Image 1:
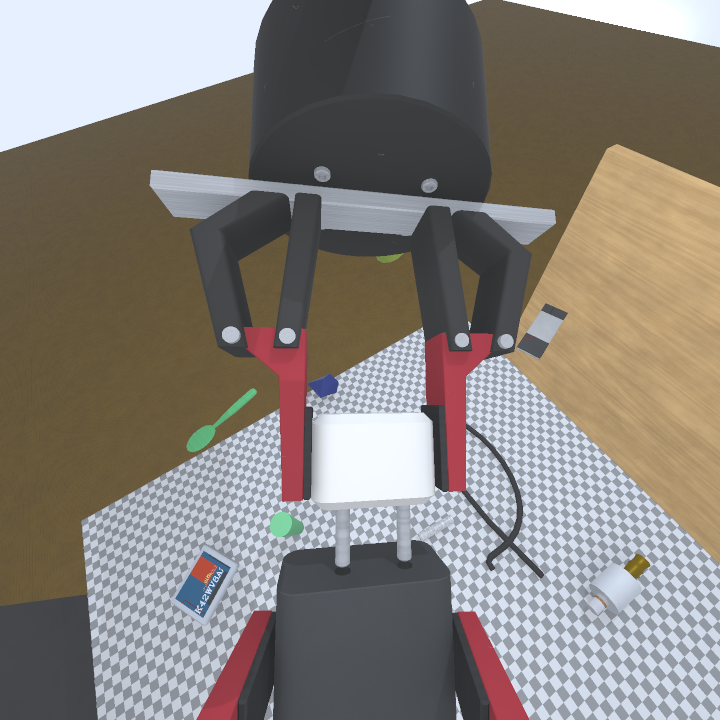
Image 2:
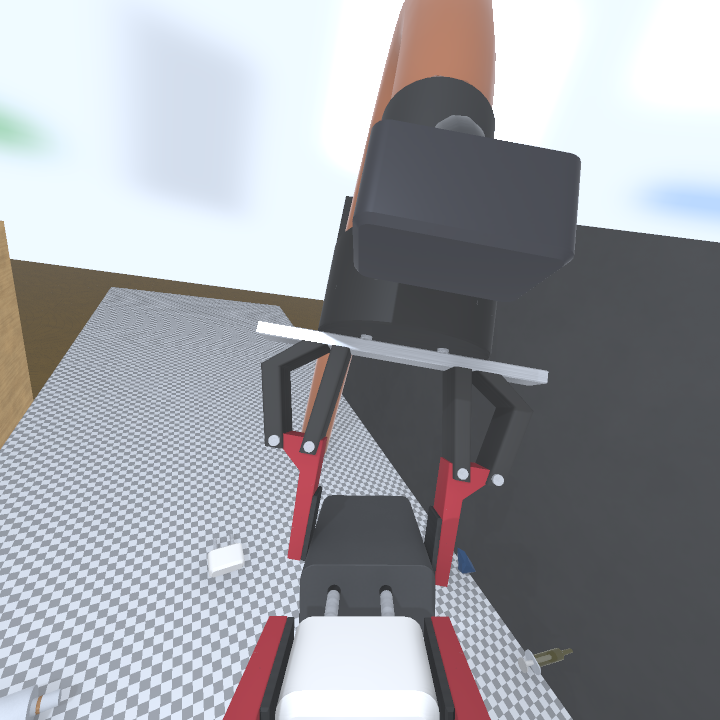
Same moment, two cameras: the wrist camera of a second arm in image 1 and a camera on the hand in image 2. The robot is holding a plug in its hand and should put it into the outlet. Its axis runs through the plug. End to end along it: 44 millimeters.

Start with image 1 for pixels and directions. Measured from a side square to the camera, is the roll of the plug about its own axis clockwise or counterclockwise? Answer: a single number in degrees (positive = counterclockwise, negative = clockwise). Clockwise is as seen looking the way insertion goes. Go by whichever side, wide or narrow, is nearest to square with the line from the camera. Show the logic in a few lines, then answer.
Across its leading end, its midline runs from (335, 565) to (410, 558)
Square to the camera, that would run from (335, 562) to (412, 561)
So it's rolled about 10° counterclockwise
Answer: +10
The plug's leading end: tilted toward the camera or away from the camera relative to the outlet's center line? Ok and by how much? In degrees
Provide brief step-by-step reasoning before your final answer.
If it were straight, the plug would be seen about 65° from end-on
It's seen about 65° from end-on
Its back end leans 65 - 65 = 0°
Answer: 0°
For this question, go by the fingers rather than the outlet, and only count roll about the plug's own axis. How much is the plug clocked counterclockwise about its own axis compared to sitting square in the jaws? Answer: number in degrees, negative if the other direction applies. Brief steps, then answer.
Across its leading end, its midline runs from (335, 565) to (410, 558)
Square in the fingers, that would run from (335, 565) to (410, 558)
So it's rolled about 0°
Answer: 0
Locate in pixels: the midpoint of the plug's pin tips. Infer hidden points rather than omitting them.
(373, 561)
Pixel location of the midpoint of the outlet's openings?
(374, 567)
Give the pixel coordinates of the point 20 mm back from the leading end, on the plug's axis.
(373, 492)
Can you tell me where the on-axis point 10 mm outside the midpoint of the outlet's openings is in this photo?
(373, 532)
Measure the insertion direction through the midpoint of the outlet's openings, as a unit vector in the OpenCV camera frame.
[0.01, 0.99, -0.14]
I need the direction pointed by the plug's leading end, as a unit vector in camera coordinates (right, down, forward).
[0.01, 0.99, -0.14]
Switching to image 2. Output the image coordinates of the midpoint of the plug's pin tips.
(359, 595)
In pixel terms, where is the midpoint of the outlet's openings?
(360, 591)
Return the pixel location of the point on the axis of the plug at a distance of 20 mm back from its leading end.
(359, 643)
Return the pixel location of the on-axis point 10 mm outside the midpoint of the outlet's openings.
(359, 613)
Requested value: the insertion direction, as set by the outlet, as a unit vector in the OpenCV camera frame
[-0.02, 0.02, 1.00]
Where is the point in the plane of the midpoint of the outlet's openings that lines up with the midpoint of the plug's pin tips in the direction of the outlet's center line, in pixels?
(360, 591)
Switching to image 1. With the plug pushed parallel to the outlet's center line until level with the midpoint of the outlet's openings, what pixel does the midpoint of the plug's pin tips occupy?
(374, 567)
